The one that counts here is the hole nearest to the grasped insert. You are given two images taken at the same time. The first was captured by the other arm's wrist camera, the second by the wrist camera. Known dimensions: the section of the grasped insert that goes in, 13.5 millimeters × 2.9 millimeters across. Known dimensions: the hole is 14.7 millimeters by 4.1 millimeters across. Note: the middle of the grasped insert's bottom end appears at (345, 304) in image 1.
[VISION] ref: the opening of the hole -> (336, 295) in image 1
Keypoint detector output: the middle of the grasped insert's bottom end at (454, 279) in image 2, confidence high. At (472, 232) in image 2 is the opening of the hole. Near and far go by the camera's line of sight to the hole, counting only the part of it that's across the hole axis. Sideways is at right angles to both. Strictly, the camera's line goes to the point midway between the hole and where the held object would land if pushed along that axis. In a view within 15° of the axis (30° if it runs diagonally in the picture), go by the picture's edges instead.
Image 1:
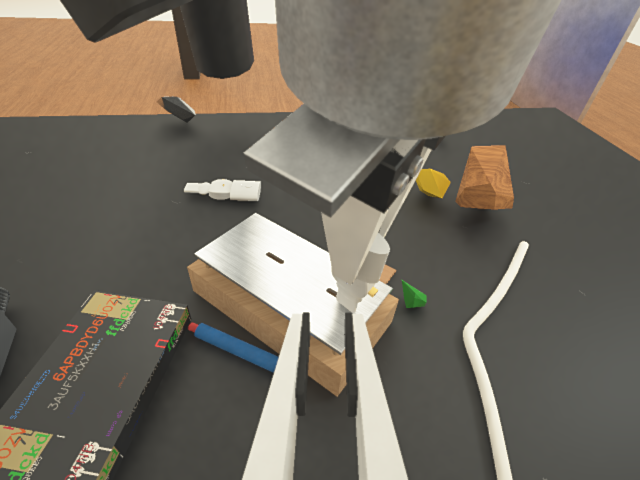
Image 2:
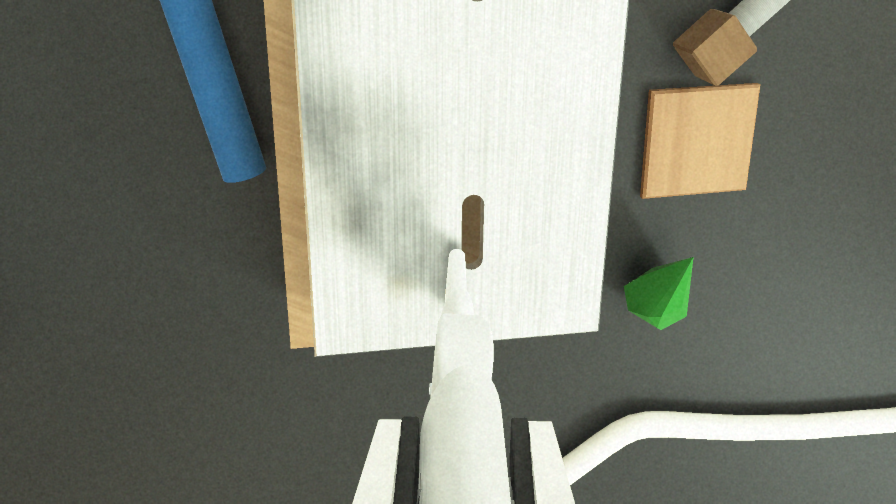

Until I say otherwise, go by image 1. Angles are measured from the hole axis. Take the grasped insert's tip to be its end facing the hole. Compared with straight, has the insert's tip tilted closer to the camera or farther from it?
Farther from the camera.
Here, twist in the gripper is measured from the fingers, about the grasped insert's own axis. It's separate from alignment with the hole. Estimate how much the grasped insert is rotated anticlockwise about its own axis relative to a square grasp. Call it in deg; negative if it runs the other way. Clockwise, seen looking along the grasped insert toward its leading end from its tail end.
-5.1
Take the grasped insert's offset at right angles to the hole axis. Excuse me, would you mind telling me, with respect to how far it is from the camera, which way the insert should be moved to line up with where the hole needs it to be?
Farther from the camera
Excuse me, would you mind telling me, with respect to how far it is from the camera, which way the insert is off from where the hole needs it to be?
Too near the camera
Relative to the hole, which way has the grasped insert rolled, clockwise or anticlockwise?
Clockwise
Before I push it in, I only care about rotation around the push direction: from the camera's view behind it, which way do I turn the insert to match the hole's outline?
Counterclockwise
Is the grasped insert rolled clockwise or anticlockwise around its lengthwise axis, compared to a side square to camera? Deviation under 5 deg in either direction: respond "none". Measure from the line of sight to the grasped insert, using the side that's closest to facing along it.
Clockwise
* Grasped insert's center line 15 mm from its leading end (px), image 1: (348, 292)
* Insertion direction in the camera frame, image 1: [-0.06, 0.74, 0.67]
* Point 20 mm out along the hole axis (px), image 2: (499, 280)
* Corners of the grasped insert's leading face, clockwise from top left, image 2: (449, 249), (464, 249), (458, 307), (444, 306)
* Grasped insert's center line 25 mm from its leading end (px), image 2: (457, 364)
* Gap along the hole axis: 1 mm
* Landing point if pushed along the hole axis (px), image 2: (453, 276)
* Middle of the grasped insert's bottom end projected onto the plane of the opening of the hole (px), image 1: (345, 306)
